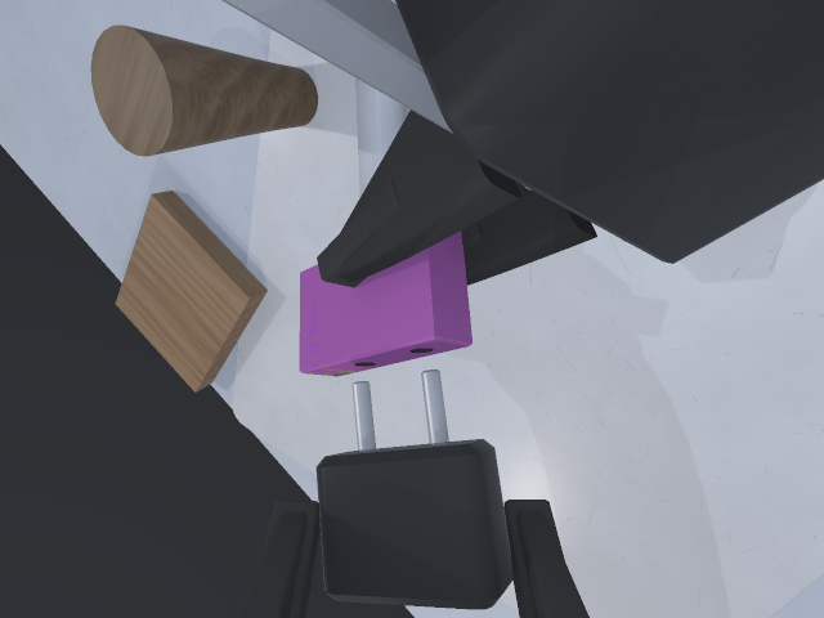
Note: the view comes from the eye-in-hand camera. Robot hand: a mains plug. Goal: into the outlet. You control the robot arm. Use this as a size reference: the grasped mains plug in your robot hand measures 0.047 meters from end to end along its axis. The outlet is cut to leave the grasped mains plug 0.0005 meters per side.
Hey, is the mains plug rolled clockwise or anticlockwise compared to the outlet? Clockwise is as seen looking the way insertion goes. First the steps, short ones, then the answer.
Across its leading end, its midline runs from (353, 382) to (438, 369)
Matched to the outlet, that would run from (362, 382) to (431, 368)
So it's rolled about 16° clockwise
=> Clockwise

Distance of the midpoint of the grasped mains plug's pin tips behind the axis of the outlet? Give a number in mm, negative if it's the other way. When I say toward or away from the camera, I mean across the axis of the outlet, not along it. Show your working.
Leading end at (394, 376), outlet at (391, 357)
Gap along the axis ≈ 4.0 mm
Pushed straight in, it lands at (393, 359)
Its miss has a component of 2.1 px away from the viewer
Scale that way ≈ 0.79 px/mm
Offset = 2.1 / 0.79 = 2.7 mm
=> 2.7

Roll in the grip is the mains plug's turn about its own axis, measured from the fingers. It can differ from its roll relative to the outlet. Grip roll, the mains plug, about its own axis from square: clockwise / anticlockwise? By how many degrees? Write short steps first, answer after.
Across its leading end, its midline runs from (353, 382) to (438, 369)
Square in the fingers, that would run from (346, 381) to (442, 370)
So it's rolled about 25° anticlockwise
=> Anticlockwise, 25°

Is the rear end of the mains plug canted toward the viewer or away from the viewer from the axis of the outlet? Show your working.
If it were straight, the mains plug would be seen about 81° from end-on
It's seen about 85° from end-on
Its rear end leans 85 - 81 = 4° away from the viewer, so its leading end points toward the viewer
=> Away

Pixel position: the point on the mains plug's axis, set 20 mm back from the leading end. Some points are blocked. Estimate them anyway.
(403, 462)

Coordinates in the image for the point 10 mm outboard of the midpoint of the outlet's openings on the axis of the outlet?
(394, 400)

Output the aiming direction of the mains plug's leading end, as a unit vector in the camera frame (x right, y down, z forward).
[-0.11, -0.97, 0.22]

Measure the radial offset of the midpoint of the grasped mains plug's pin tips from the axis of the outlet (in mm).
2.6 mm
